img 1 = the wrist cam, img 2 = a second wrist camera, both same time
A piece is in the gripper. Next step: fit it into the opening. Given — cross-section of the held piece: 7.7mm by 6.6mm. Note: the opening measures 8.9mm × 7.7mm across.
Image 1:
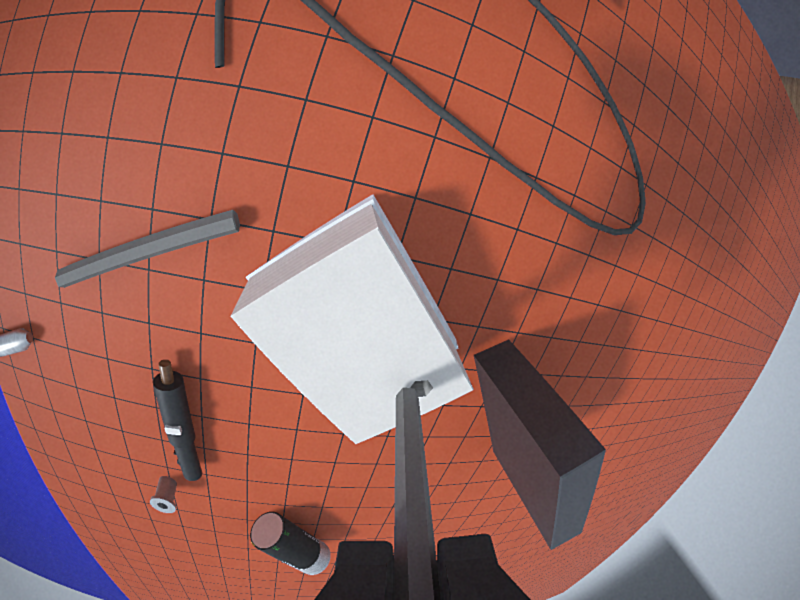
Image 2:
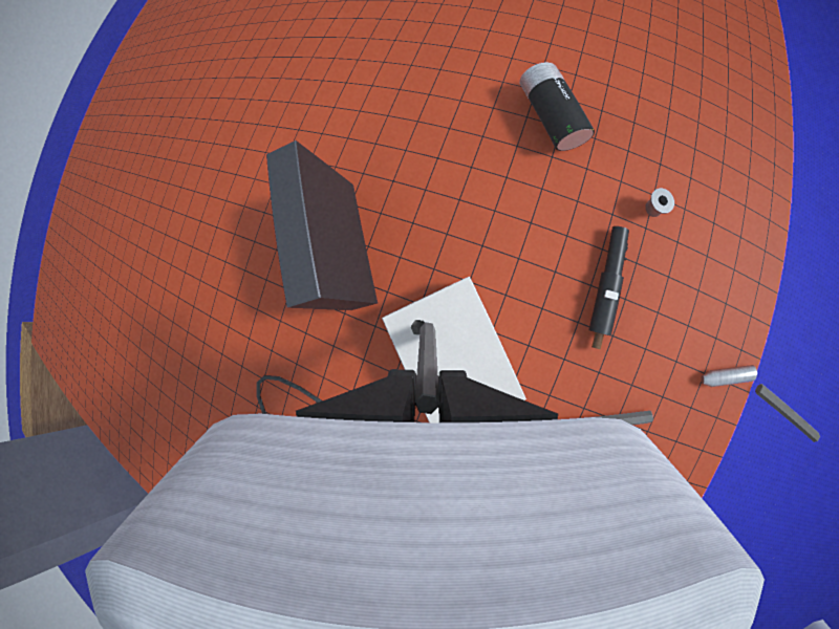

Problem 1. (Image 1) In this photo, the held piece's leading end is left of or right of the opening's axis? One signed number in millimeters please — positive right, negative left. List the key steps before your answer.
Tip at [407, 396], opening at [420, 389]
Gap along the axis ≈ 3.1 mm
Pushed straight in, it lands at [405, 389]
Its miss has a component of 14.6 px left
Scale that way ≈ 2.96 px/mm
Offset = 14.6 / 2.96 = 4.9 mm
Answer: -4.9
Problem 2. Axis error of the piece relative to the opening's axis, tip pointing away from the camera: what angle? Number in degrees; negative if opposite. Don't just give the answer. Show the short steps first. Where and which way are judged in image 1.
If it were straight, the piece would be seen about 46° from end-on
It's seen about 28° from end-on
Its back end leans 46 - 28 = 18° toward the camera, so its tip points away from the camera
Answer: 18
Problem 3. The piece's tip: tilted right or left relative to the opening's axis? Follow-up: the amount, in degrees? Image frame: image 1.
right, 4 deg
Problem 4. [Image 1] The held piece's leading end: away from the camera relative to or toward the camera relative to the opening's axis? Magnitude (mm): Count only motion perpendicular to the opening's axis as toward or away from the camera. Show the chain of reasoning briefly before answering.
Tip at [407, 396], opening at [420, 389]
Gap along the axis ≈ 3.1 mm
Pushed straight in, it lands at [405, 389]
Its miss has a component of 2.9 px toward the camera
Scale that way ≈ 2.08 px/mm
Offset = 2.9 / 2.08 = 1.4 mm
Answer: toward, 1.4 mm
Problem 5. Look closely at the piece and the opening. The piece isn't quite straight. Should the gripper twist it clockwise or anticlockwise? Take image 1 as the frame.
anticlockwise
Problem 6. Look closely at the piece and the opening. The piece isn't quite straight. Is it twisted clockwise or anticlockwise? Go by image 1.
clockwise
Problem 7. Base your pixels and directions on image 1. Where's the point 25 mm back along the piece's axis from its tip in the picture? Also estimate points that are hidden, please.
[409, 438]
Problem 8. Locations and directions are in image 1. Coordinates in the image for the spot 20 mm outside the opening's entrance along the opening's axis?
[433, 433]
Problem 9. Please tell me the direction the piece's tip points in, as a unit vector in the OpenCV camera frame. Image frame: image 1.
[-0.02, -0.20, 0.98]
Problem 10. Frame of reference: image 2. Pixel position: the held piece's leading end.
[427, 328]
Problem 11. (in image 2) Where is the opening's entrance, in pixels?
[418, 327]
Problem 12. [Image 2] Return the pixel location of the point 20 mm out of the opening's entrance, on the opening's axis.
[412, 326]
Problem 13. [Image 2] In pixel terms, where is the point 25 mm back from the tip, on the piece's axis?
[427, 345]
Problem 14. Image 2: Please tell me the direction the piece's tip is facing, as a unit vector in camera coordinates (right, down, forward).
[0.01, -0.23, 0.97]
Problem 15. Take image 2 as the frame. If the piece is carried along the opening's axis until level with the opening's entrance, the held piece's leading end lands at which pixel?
[428, 328]
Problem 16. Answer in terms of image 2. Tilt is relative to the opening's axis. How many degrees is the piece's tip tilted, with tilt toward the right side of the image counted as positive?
-7°
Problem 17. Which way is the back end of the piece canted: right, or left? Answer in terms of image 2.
It's canted right.
